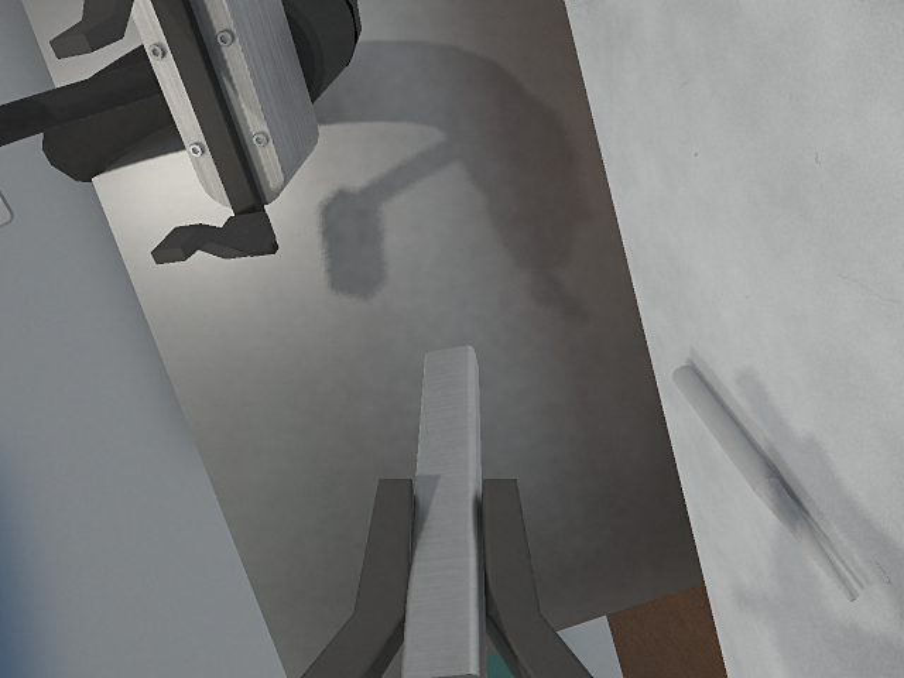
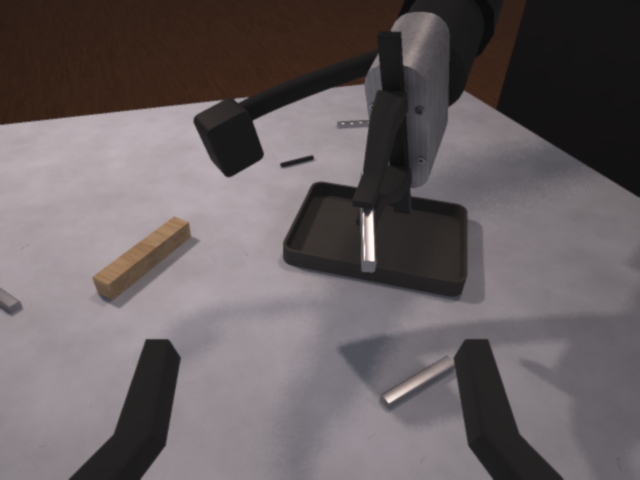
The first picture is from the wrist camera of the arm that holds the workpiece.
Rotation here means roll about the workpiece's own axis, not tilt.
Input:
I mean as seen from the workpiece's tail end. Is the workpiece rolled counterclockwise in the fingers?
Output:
Yes

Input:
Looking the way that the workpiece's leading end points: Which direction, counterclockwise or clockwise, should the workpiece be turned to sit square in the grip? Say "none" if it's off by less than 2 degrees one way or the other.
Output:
Clockwise
